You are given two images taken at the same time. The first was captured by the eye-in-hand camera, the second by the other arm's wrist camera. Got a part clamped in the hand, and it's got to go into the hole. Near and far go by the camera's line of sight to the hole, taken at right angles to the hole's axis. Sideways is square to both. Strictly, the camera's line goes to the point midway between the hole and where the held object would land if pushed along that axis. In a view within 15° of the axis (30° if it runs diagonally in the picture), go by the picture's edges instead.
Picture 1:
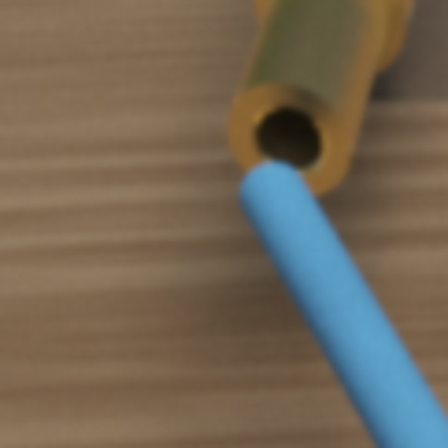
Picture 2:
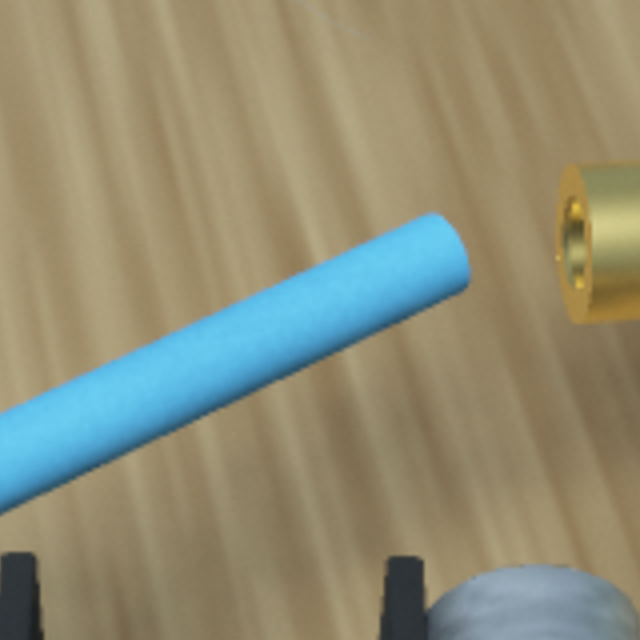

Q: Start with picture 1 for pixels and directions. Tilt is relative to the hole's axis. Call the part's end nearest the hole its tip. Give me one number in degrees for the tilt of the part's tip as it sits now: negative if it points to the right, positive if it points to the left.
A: +24°

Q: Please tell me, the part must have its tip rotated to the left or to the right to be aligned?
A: To the right.
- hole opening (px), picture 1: (289, 141)
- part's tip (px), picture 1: (272, 195)
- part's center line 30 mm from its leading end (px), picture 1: (372, 366)
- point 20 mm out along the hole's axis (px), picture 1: (253, 255)
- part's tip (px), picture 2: (444, 253)
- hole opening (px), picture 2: (573, 244)
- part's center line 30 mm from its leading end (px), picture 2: (97, 418)
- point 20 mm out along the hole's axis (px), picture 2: (308, 262)
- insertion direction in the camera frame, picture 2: [1.00, -0.08, 0.06]
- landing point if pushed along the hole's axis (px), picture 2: (573, 244)
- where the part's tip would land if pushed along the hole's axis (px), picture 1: (289, 141)
